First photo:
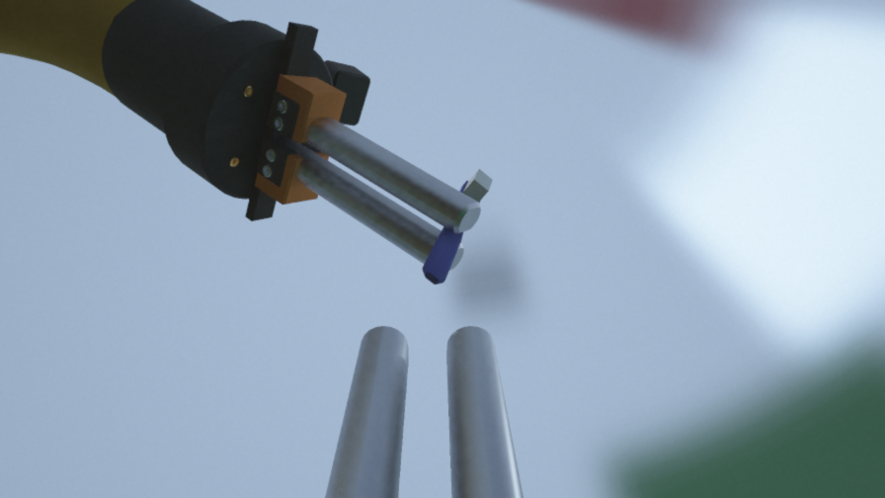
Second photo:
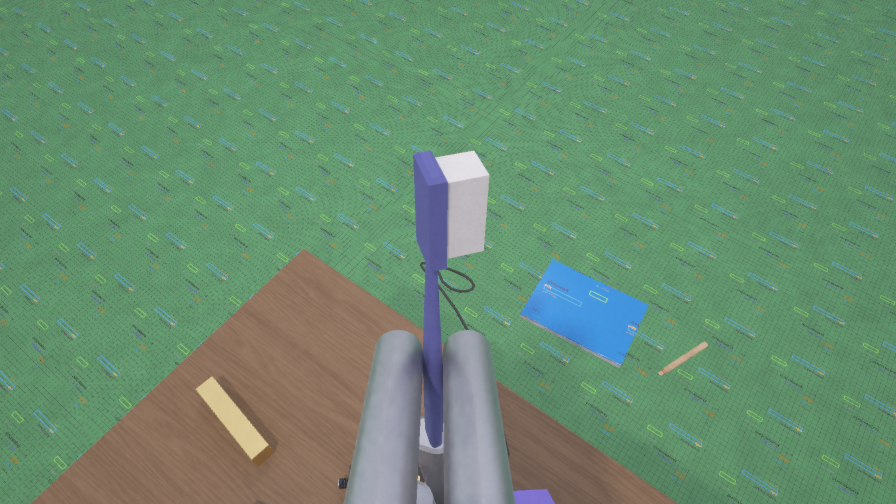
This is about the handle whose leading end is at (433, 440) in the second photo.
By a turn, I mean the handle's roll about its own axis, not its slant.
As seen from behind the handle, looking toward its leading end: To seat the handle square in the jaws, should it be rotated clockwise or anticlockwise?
clockwise

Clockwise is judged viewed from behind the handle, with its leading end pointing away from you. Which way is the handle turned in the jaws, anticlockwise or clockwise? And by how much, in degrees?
anticlockwise, 17 degrees

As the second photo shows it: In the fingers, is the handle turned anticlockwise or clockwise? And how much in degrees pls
anticlockwise, 17 degrees
